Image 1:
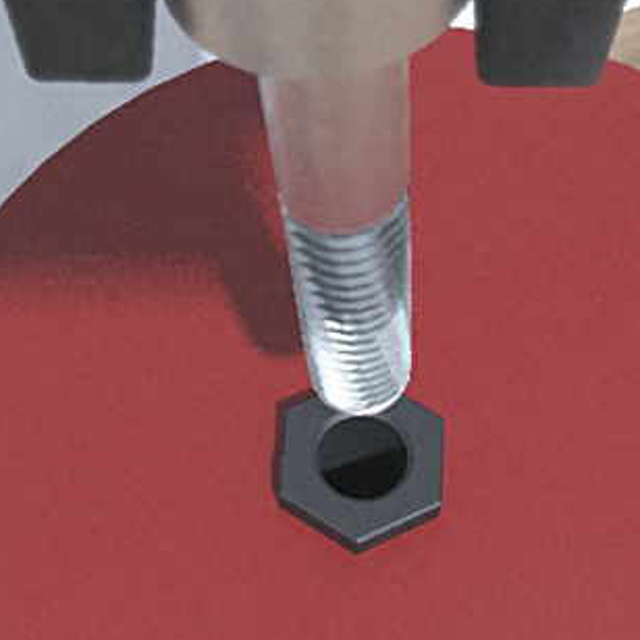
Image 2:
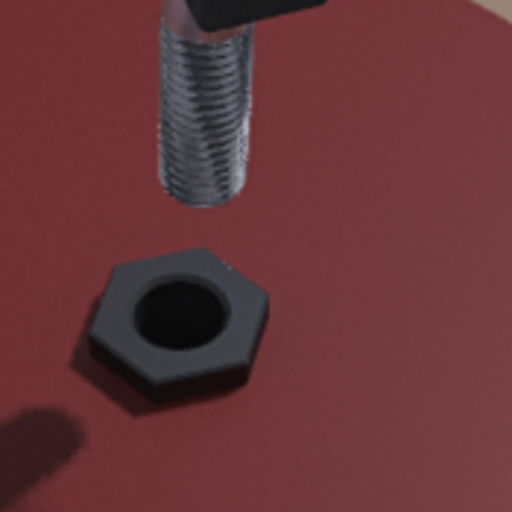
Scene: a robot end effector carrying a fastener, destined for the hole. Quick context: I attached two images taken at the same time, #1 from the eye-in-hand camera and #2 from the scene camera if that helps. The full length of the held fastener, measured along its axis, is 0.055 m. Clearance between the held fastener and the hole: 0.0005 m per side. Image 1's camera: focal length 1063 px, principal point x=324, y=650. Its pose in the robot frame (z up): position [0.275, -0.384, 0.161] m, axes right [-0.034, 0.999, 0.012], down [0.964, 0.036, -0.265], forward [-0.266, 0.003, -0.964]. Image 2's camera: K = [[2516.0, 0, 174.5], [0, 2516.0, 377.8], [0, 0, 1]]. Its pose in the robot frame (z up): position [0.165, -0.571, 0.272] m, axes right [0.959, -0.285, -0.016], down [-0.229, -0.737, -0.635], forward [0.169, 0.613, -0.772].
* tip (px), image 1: x=360, y=372
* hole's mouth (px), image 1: x=362, y=454
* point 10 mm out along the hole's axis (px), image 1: x=366, y=414
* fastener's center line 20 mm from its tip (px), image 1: x=348, y=243
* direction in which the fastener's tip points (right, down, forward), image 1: [0.08, 0.27, 0.96]
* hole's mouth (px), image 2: x=179, y=311
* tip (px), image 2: x=202, y=176
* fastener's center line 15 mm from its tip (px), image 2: x=204, y=88
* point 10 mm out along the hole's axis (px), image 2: x=177, y=255
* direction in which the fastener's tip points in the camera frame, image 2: [-0.01, 0.57, 0.83]
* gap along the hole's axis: 23.6 mm
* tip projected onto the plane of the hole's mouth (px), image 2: x=203, y=314
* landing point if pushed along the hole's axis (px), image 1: x=351, y=474
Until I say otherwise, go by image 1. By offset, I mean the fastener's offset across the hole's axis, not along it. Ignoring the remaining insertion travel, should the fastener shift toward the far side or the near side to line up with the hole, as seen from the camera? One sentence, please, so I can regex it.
It should shift toward the far side.
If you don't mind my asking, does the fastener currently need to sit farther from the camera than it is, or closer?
farther
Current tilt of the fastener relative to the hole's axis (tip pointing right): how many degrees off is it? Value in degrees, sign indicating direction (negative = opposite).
5.3
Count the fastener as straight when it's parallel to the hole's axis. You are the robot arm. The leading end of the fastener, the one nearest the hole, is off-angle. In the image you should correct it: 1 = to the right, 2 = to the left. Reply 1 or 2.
2
